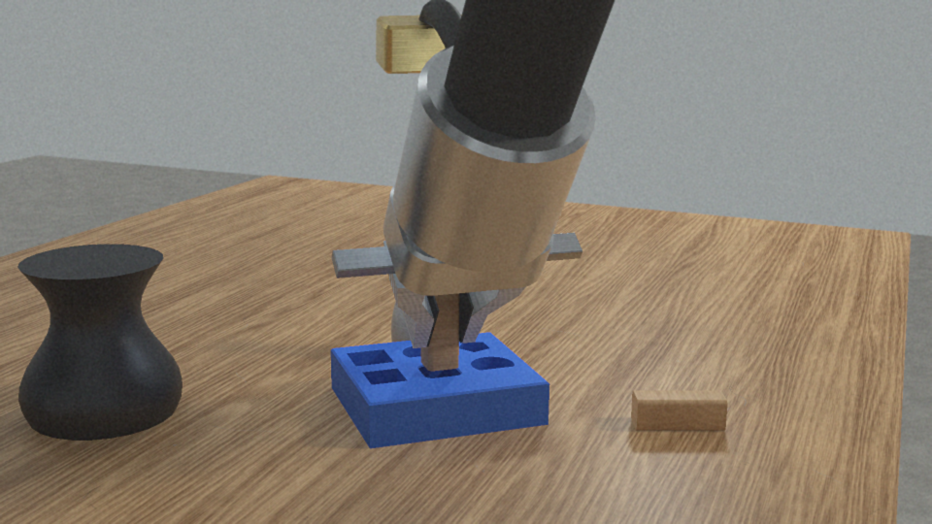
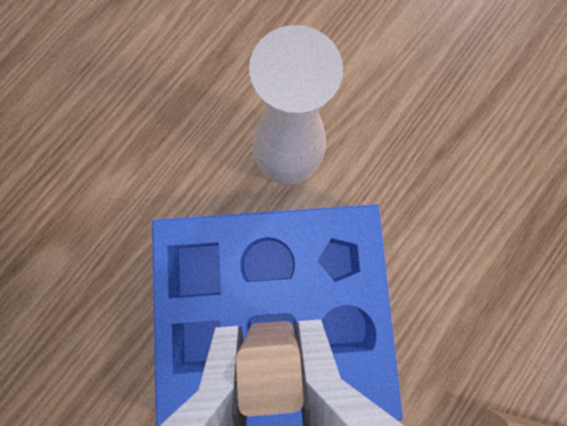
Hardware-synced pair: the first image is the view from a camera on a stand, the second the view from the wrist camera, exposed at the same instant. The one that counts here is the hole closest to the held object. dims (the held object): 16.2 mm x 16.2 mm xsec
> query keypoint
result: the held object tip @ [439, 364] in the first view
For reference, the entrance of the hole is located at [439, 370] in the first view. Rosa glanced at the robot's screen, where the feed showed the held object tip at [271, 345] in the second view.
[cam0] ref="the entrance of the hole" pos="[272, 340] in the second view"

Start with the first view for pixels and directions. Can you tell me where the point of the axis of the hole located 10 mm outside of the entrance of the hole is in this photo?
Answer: [439, 351]

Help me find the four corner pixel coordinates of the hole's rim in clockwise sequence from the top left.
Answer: [416, 366], [451, 362], [462, 374], [427, 378]

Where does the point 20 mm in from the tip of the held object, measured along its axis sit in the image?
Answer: [439, 326]

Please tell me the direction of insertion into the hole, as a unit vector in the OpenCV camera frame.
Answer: [-0.01, 0.97, 0.26]

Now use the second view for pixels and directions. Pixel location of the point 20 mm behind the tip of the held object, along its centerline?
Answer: [271, 357]

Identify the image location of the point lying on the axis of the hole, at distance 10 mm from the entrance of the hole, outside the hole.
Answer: [272, 346]

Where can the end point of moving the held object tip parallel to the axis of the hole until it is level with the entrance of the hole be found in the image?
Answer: [272, 343]

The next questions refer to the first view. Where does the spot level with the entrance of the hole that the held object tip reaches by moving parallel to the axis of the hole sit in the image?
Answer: [439, 370]

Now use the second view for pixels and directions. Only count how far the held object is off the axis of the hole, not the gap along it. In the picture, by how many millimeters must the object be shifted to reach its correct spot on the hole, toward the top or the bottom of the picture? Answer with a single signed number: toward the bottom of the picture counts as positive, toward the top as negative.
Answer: -1 mm

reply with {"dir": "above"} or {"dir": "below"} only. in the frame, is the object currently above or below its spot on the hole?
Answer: {"dir": "below"}

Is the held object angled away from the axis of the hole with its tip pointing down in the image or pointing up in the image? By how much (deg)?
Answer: 0°

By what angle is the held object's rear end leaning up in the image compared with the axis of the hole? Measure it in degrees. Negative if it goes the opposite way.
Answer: 0
